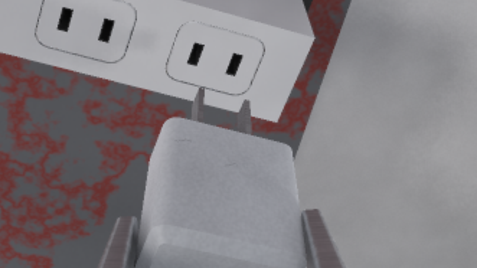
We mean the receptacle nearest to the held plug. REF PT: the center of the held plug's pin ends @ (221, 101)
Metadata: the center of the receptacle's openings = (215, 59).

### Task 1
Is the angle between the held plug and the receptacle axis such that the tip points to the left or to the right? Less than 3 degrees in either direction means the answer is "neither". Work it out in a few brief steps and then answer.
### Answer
Tip at (221, 101)
30 mm back along its center line: (220, 198)
If it were straight, that would be at (224, 190)
The difference has a component of 4.6 px to the left
At about 4.55 px/mm, that's 4.6 / 4.55 = 1.0 mm
Its rear end leans asin(1.0 / 30) = 2° that way, so its tip points to the right
=> neither
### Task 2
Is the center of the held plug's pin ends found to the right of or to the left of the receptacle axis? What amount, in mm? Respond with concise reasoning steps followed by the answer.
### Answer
Tip at (221, 101), receptacle at (215, 59)
Gap along the axis ≈ 25.1 mm
Pushed straight in, it lands at (219, 49)
Its miss has a component of 4.3 px to the right
Scale that way ≈ 3.21 px/mm
Offset = 4.3 / 3.21 = 1.3 mm
=> right, 1.3 mm
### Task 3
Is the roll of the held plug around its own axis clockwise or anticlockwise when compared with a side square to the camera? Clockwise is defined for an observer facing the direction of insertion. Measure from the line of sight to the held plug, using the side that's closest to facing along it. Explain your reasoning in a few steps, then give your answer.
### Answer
Across its tip, its midline runs from (195, 95) to (245, 108)
Square to the camera, that would run from (194, 101) to (247, 101)
So it's rolled about 18° clockwise
=> clockwise
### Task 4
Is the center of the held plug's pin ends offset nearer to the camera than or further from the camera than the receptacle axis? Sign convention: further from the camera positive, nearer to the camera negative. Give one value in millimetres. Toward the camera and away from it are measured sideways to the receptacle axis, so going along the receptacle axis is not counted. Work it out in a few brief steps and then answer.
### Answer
Tip at (221, 101), receptacle at (215, 59)
Gap along the axis ≈ 25.1 mm
Pushed straight in, it lands at (219, 49)
Its miss has a component of 10.2 px nearer to the camera
Scale that way ≈ 2.74 px/mm
Offset = 10.2 / 2.74 = 3.7 mm
=> -3.7
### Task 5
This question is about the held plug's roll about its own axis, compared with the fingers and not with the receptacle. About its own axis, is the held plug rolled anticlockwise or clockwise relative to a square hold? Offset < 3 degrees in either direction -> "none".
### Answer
clockwise
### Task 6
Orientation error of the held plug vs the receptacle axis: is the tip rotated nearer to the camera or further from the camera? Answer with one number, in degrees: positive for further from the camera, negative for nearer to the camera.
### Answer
-5
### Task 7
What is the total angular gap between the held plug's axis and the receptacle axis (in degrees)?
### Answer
5 degrees
